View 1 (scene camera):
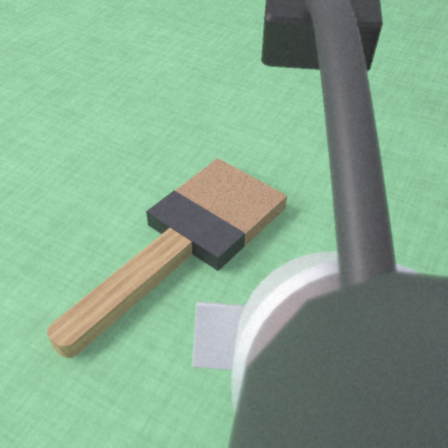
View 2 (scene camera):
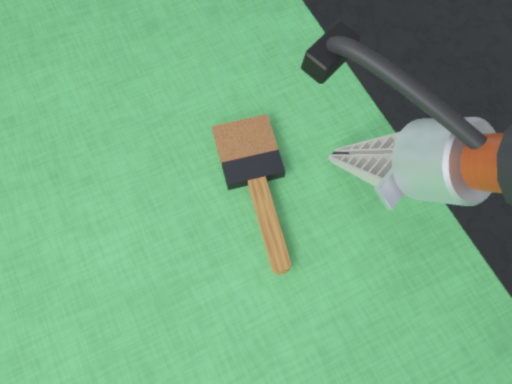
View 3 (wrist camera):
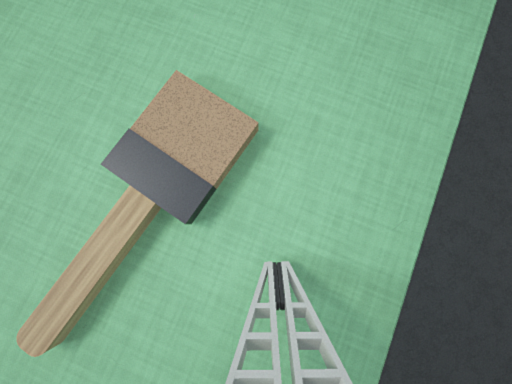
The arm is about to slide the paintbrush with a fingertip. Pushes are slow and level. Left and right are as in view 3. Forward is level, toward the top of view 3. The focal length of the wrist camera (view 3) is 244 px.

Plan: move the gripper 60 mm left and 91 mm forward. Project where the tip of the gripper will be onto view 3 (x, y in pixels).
(178, 112)

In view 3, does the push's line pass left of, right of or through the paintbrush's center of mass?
Right of it

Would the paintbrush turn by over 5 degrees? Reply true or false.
true
